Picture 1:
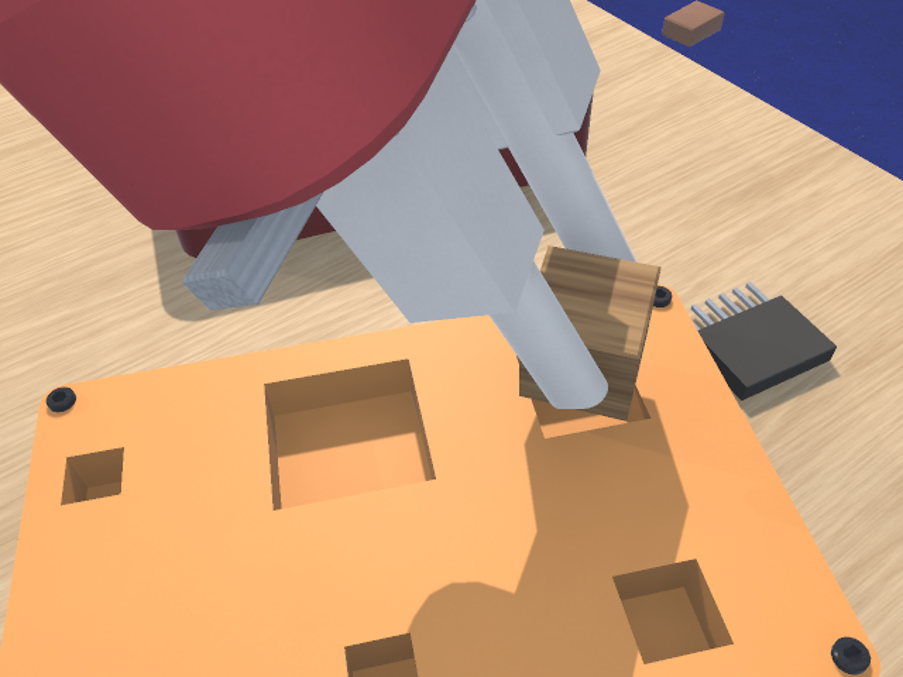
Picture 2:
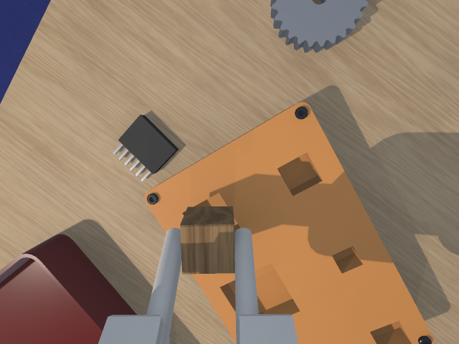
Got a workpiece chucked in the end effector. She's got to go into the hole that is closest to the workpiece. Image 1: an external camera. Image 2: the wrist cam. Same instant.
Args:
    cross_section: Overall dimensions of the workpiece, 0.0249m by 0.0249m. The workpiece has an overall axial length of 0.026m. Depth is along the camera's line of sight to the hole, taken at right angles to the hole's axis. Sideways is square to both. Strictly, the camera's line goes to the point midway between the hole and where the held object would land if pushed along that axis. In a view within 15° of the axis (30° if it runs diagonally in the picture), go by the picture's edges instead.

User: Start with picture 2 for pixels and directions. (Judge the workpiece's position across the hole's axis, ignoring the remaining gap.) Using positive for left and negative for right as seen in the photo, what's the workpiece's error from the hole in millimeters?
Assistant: -0.9 mm

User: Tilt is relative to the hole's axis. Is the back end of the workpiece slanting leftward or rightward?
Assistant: It slants rightward.

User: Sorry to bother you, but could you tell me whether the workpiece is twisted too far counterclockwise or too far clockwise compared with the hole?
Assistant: Clockwise
